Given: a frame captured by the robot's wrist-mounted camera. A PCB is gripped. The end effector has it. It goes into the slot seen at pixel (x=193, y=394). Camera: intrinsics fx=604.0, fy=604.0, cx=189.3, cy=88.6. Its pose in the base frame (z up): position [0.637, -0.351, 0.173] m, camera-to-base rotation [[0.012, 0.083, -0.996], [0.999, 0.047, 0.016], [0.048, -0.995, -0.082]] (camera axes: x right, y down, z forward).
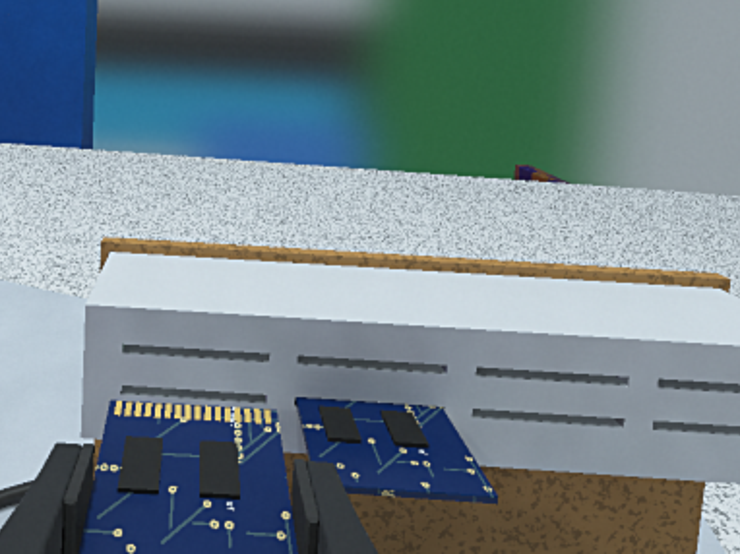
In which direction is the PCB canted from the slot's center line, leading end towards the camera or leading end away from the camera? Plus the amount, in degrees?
10° towards
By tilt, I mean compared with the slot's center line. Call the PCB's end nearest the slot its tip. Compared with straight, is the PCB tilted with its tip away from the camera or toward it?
It's tilted with its tip toward the camera.
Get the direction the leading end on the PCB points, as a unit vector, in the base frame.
[-0.98, 0.03, 0.17]
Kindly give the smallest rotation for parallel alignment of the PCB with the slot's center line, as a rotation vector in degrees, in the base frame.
[0, -10, -1]
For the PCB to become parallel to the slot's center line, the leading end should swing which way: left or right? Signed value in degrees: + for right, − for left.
1
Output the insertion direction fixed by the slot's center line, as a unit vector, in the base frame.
[-1.00, 0.05, 0.00]
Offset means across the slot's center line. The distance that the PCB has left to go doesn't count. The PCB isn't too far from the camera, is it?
No, it isn't.
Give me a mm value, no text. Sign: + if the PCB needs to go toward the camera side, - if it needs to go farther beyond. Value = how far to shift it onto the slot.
-8.9
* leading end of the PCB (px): (193, 407)
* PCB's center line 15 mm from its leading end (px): (191, 470)
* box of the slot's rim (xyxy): [120, 385, 267, 404]
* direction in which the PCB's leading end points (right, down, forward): [0.03, -0.25, 0.97]
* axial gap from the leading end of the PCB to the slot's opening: 1.89 cm
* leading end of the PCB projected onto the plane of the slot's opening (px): (195, 358)
